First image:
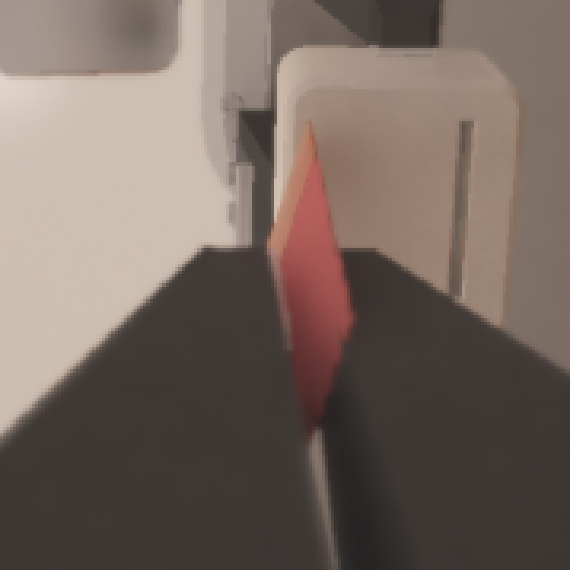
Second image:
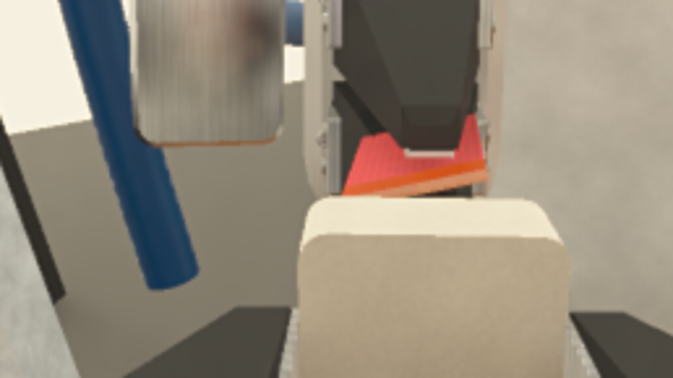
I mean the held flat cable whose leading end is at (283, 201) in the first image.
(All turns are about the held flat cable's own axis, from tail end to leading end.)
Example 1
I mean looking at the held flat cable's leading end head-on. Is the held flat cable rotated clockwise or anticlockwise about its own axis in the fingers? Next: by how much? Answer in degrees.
14° anticlockwise

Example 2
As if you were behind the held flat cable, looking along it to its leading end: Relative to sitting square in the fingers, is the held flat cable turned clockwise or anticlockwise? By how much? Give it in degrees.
14° clockwise
